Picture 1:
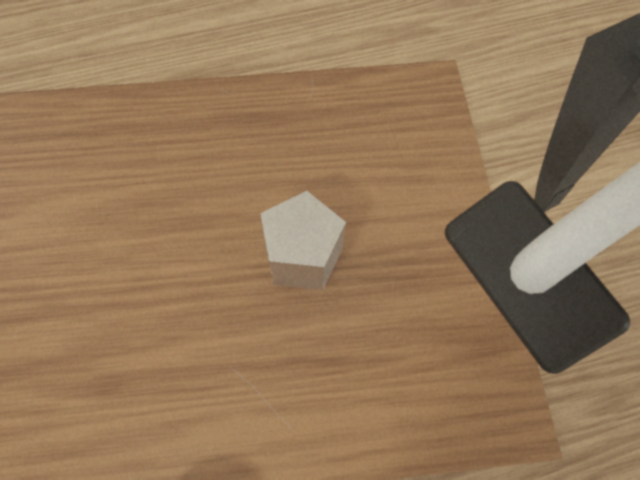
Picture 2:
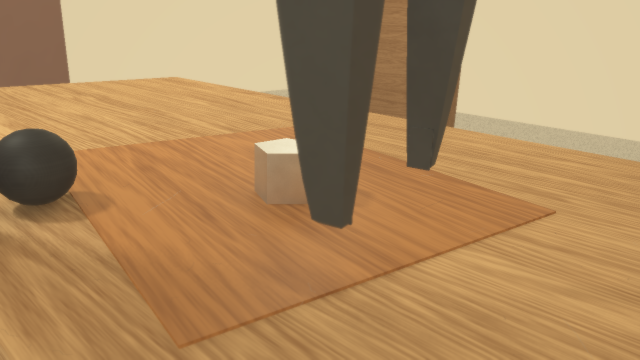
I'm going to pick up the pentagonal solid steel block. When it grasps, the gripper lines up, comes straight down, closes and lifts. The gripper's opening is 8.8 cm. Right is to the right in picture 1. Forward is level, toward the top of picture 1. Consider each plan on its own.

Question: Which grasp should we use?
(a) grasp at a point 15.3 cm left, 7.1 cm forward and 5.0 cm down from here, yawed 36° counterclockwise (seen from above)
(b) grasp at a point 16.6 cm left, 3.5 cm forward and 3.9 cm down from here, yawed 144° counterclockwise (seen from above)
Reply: (b)
